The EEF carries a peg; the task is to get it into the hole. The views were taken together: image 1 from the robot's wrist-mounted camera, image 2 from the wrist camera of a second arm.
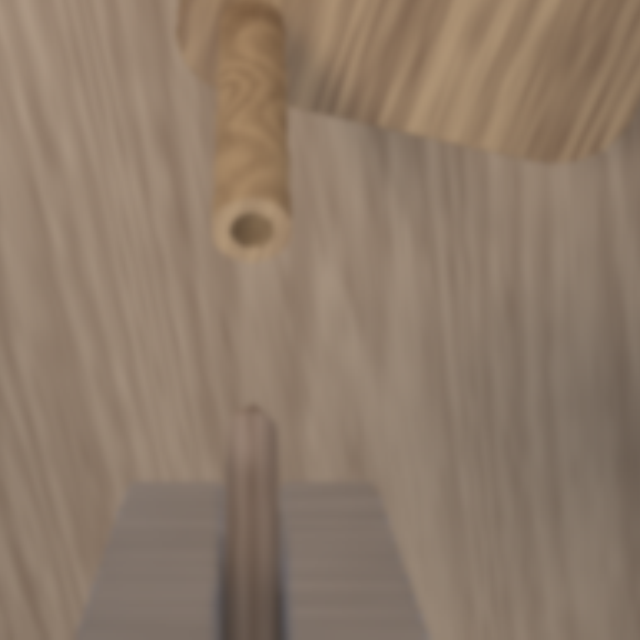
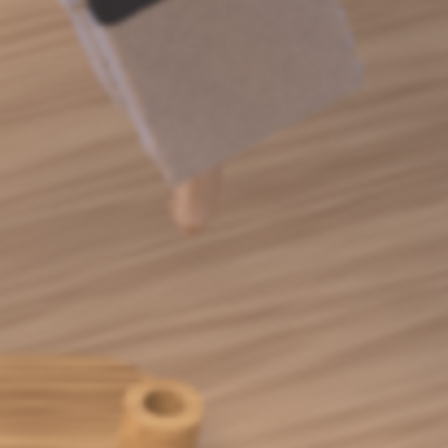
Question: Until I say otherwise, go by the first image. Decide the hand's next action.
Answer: It's lined up and straight, so guide it straight in.
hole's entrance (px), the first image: (252, 230)
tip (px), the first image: (252, 407)
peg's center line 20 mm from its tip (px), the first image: (252, 602)
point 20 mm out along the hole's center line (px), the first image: (252, 368)
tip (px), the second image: (190, 234)
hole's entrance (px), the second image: (164, 403)
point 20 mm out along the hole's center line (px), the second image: (184, 268)
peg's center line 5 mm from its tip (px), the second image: (195, 197)
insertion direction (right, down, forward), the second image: [0.01, 0.79, 0.62]
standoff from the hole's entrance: 24.7 mm
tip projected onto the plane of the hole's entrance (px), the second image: (164, 403)
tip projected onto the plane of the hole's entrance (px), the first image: (252, 231)
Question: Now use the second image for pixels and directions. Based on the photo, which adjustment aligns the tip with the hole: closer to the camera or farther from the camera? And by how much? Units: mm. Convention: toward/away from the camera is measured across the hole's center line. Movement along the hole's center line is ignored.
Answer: closer, 0.1 mm
